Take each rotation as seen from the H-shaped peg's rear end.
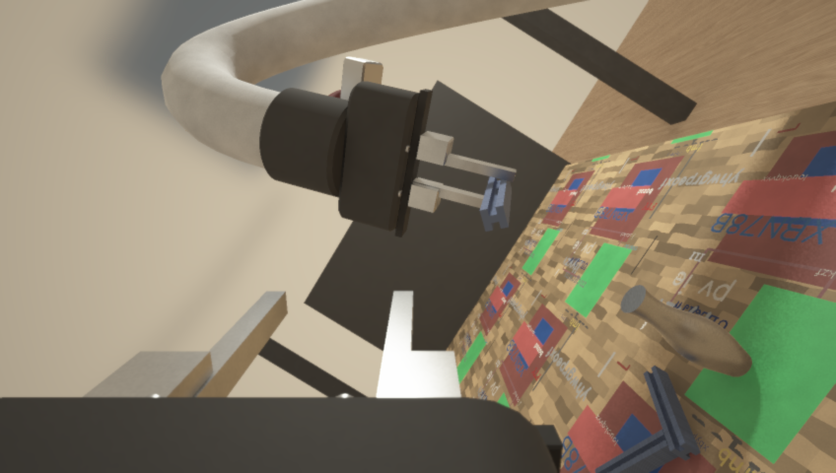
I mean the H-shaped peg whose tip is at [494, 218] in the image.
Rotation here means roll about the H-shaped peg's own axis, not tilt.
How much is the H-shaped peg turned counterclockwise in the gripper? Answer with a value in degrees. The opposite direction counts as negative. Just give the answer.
-29
